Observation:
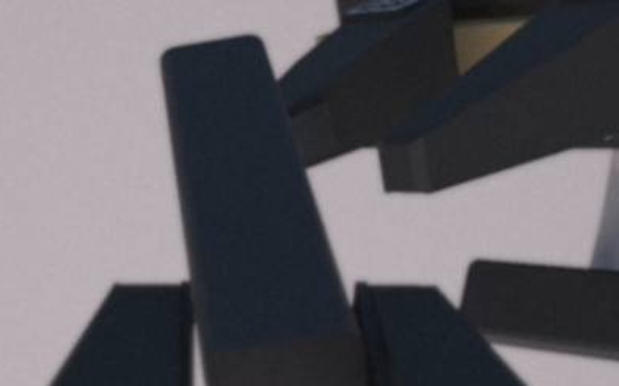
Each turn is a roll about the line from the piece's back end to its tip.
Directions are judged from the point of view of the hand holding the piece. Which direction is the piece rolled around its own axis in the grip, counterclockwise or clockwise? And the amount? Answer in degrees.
9 degrees counterclockwise
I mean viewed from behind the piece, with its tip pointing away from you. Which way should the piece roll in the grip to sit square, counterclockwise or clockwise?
Clockwise
